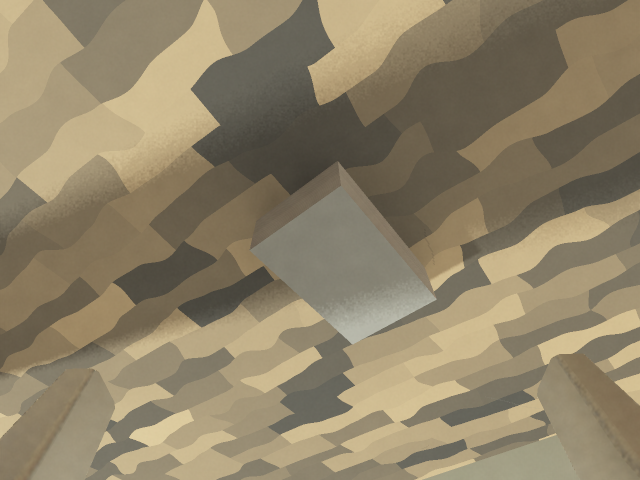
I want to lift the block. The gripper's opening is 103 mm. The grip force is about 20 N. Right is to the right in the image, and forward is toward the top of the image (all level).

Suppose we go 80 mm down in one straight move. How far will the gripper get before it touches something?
About 73 mm
